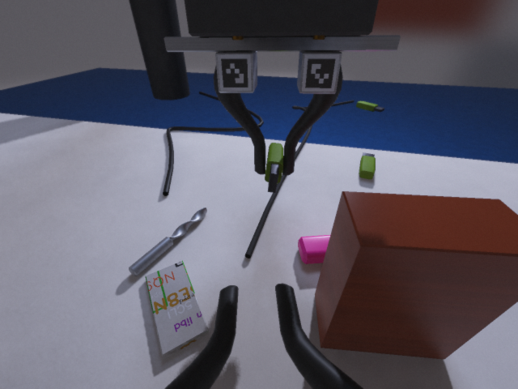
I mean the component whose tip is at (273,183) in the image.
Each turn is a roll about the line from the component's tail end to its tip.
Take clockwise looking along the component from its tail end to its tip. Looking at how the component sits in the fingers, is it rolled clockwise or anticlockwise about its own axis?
Anticlockwise
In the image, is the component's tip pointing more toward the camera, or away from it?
Toward
